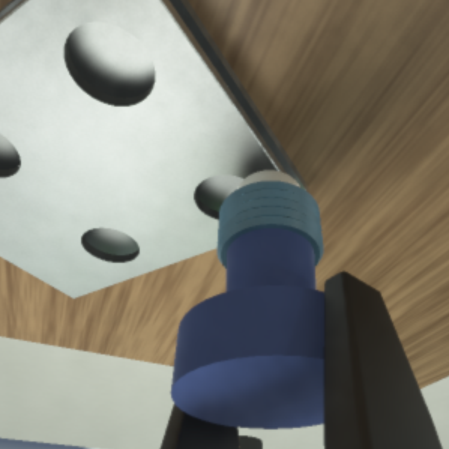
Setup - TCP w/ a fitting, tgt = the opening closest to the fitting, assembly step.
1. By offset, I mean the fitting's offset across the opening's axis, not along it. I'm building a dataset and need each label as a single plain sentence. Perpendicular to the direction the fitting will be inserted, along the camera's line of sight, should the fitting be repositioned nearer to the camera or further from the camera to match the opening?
It should be repositioned further from the camera.
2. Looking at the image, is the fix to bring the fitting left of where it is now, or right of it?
The fix is to bring it left.
